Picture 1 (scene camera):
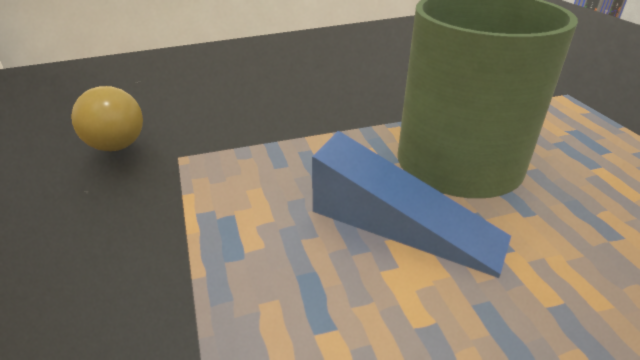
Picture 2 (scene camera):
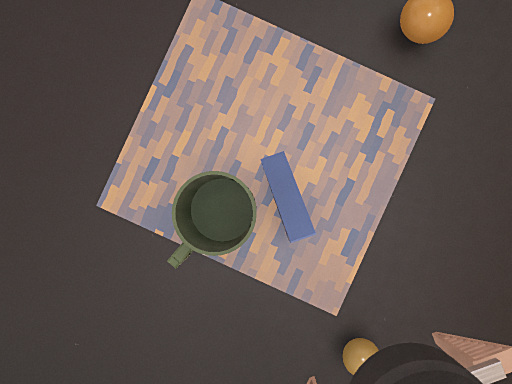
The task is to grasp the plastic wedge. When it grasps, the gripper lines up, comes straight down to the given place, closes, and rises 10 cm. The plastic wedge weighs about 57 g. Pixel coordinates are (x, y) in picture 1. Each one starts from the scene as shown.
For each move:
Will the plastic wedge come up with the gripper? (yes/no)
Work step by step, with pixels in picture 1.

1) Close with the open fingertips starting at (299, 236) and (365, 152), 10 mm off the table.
Way in: clear.
The fingers overlap it by 27 mm from their tips.
Width at the pads: 29 mm
Once gripped, the pads press on it head-on.
Weight: about 57 g
Center of mass: (384, 199), 29 mm horizontally from the middle of where it's gripped
The pads can hold that.
Answer: yes

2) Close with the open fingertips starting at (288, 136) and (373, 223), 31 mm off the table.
Way in: clear.
The fingers overlap it by 7 mm from their tips.
They only catch its edge, so the first finger pushes it aside.
Answer: no

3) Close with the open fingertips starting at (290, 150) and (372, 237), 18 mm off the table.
Way in: clear.
The fingers overlap it by 19 mm from their tips.
They meet a corner or a slope.
That's too steep for friction to hold.
Answer: no

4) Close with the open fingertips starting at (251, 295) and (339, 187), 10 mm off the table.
Way in: a finger hits the plastic wedge at (336, 146).
Answer: no

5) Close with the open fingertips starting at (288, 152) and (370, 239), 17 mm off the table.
Way in: clear.
The fingers overlap it by 20 mm from their tips.
They meet a corner or a slope.
That's too steep for friction to hold.
Answer: no

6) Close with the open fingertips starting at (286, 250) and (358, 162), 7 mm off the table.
Way in: clear.
The fingers overlap it by 30 mm from their tips.
Width at the pads: 31 mm
Once gripped, the pads press on it head-on.
Weight: about 57 g
Center of mass: (384, 199), 30 mm horizontally from the middle of where it's gripped
The pads can hold that.
Answer: yes
